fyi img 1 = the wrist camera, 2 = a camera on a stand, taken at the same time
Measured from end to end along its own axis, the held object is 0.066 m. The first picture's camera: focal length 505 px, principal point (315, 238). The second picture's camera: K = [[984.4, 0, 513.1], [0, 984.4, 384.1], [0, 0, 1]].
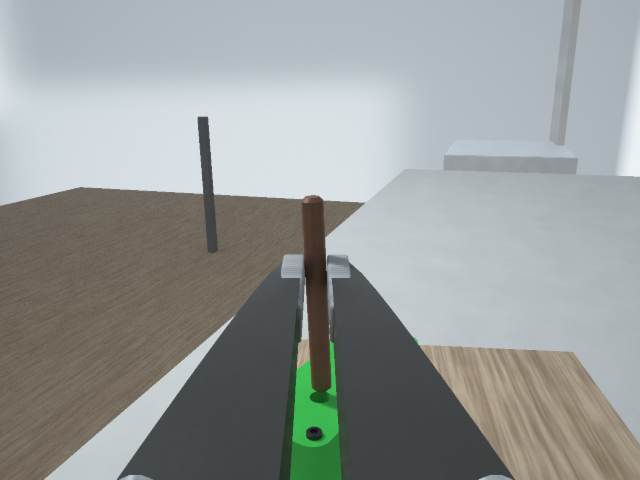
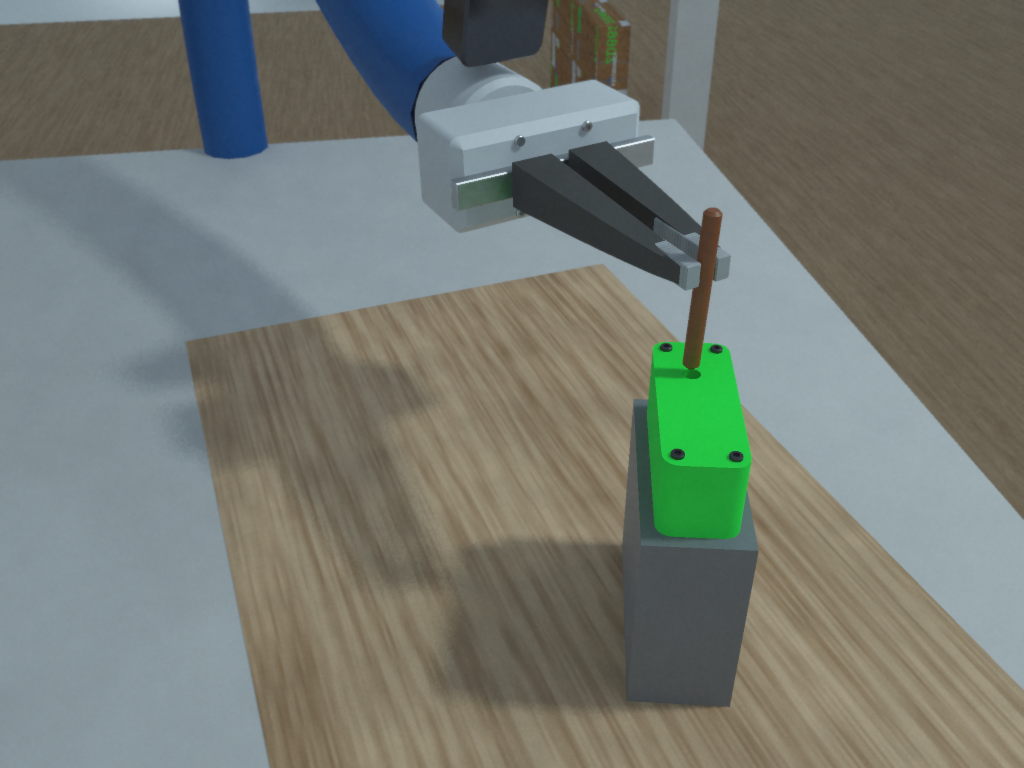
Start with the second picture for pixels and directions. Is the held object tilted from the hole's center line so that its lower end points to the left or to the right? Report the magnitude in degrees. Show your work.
Lower end at (690, 366)
50 mm back along its center line: (707, 249)
If it were straight, that would be at (704, 250)
The difference has a component of 3.5 px to the right
At about 2.82 px/mm, that's 3.5 / 2.82 = 1.2 mm
Its upper end leans asin(1.2 / 50) = 1° that way, so its lower end points to the left
Answer: left, 1°
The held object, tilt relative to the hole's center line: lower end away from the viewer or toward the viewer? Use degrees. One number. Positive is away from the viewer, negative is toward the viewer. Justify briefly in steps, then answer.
Lower end at (690, 366)
50 mm back along its center line: (707, 249)
If it were straight, that would be at (704, 250)
The difference has a component of 1.2 px away from the viewer
At about 1.24 px/mm, that's 1.2 / 1.24 = 1.0 mm
Its upper end leans asin(1.0 / 50) = 1° that way, so its lower end points toward the viewer
Answer: -1
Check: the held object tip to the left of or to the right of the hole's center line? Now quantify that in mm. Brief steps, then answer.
Lower end at (690, 366), hole at (691, 374)
Gap along the axis ≈ 3.4 mm
Pushed straight in, it lands at (689, 373)
Its miss has a component of 1.8 px to the left
Scale that way ≈ 2.6 px/mm
Offset = 1.8 / 2.6 = 0.7 mm
Answer: left, 0.7 mm
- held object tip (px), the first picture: (321, 388)
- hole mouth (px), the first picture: (320, 396)
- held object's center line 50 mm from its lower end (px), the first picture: (314, 246)
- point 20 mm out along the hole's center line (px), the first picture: (319, 343)
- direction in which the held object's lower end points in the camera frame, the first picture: [0.05, 0.96, 0.28]
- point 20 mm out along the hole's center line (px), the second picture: (696, 330)
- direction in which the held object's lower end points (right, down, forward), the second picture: [-0.02, 0.83, 0.55]
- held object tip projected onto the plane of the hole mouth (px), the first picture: (321, 397)
